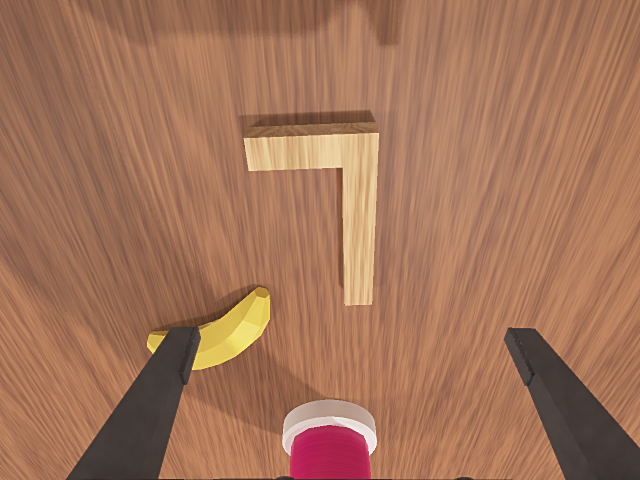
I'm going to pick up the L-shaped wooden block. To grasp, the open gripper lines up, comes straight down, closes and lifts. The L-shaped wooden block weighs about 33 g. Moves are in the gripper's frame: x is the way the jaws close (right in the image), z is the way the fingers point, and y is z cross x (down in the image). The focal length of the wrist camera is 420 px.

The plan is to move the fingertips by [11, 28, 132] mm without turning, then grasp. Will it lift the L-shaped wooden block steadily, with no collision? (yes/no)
yes

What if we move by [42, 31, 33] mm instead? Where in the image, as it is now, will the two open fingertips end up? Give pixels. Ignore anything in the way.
[328, 322] and [557, 323]

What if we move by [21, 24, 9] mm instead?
[273, 357] and [536, 358]

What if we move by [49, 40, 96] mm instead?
[339, 251] and [513, 252]

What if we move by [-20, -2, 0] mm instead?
[136, 327] and [443, 329]
